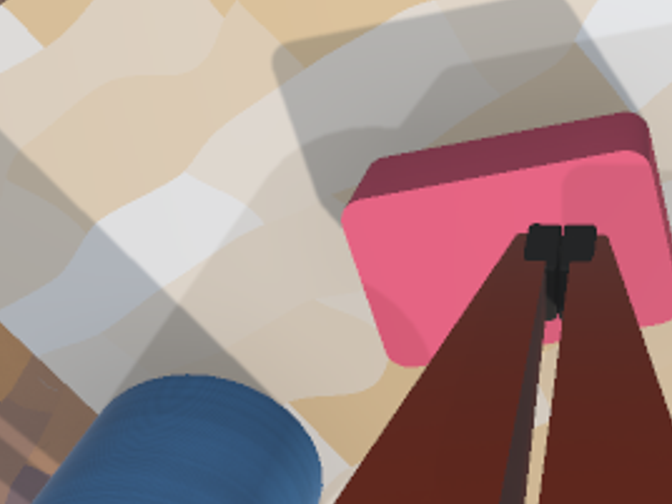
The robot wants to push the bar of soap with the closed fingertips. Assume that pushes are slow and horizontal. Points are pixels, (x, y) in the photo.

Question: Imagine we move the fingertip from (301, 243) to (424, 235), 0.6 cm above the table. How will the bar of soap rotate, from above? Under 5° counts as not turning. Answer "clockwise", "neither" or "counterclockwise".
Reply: neither
